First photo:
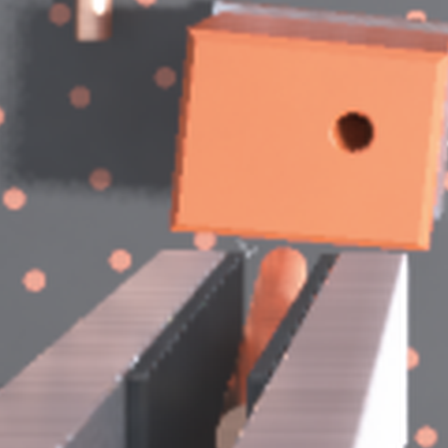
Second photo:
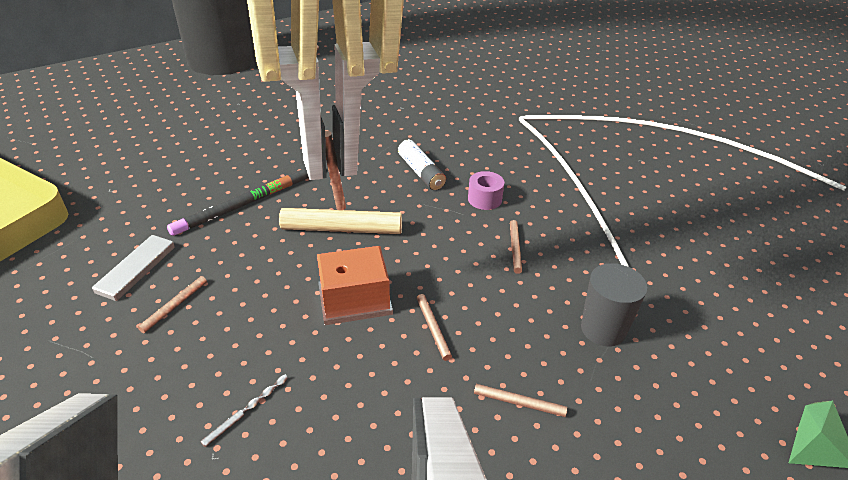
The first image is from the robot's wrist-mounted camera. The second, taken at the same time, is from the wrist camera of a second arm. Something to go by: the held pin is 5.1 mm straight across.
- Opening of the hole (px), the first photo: [352, 132]
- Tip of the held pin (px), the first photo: [283, 270]
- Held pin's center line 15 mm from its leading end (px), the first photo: [274, 312]
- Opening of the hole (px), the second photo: [341, 269]
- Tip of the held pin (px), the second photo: [341, 207]
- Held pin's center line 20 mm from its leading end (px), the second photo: [335, 177]
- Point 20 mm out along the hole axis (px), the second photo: [339, 242]
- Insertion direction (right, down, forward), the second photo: [-0.02, 0.75, 0.66]
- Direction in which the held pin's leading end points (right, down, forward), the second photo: [0.06, 0.72, 0.69]
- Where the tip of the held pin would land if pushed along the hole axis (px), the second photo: [345, 257]
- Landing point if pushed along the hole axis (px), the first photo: [322, 191]
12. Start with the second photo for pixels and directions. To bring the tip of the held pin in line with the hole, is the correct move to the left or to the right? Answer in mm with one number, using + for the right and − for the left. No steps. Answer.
-2.7
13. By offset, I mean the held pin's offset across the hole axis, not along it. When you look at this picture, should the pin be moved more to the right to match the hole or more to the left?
left
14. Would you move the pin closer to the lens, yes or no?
Yes
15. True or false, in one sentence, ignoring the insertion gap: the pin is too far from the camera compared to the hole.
True, it is too far from the camera.
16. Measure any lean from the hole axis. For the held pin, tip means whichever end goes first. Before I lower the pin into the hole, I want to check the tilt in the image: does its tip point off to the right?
Yes
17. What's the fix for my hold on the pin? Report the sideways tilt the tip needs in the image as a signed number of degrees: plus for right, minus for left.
-5.2°
